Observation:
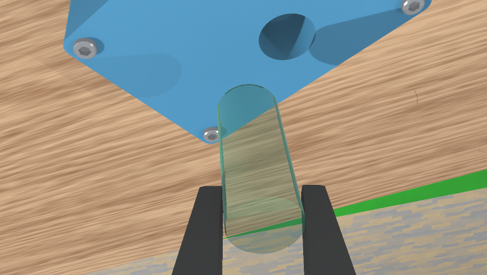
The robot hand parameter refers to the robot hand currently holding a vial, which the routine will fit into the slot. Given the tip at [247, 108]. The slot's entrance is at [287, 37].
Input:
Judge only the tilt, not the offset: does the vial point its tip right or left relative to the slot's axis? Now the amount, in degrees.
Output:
0°

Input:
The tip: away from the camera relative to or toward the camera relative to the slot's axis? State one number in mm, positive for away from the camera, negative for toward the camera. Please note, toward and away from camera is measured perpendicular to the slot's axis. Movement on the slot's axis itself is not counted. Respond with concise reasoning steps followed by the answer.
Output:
Tip at [247, 108], slot at [287, 37]
Gap along the axis ≈ 22.6 mm
Pushed straight in, it lands at [237, 56]
Its miss has a component of 5.7 px away from the camera
Scale that way ≈ 2.52 px/mm
Offset = 5.7 / 2.52 = 2.3 mm
Answer: 2.3

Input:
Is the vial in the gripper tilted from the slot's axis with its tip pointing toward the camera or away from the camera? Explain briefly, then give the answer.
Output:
If it were straight, the vial would be seen about 47° from end-on
It's seen about 34° from end-on
Its back end leans 47 - 34 = 13° toward the camera, so its tip points away from the camera
Answer: Away
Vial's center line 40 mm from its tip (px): [262, 210]
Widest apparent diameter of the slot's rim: 58 px
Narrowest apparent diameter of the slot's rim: 45 px
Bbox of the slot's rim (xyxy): [258, 13, 315, 59]
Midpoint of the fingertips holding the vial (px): [261, 189]
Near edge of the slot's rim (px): [282, 14]
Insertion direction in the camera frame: [-0.12, -0.76, 0.64]
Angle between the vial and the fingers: 21°
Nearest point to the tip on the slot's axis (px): [302, 89]
